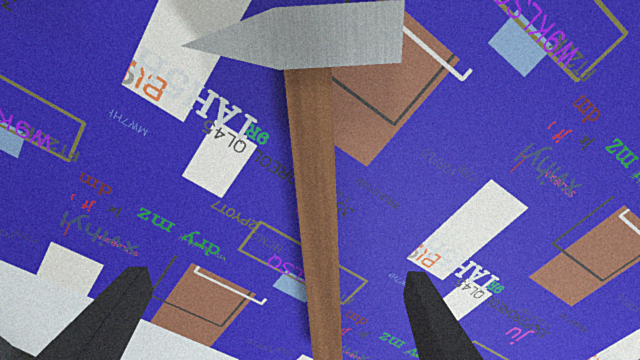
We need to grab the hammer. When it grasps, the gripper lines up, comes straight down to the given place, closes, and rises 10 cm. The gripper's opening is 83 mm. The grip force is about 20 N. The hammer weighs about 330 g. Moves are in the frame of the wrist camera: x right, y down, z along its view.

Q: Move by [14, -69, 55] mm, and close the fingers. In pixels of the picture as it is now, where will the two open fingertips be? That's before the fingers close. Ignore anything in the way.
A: [236, 104] and [406, 109]

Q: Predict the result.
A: It's held firmly, and lifts cleanly.
